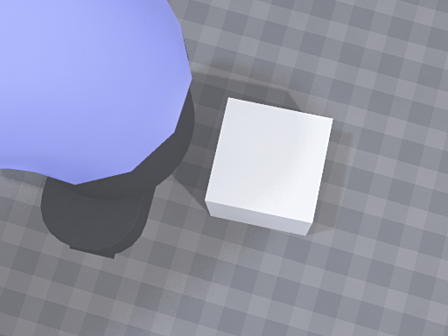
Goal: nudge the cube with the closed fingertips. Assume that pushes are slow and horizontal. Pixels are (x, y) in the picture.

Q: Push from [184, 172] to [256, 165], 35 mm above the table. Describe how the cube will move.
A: It slides along with almost no turn.
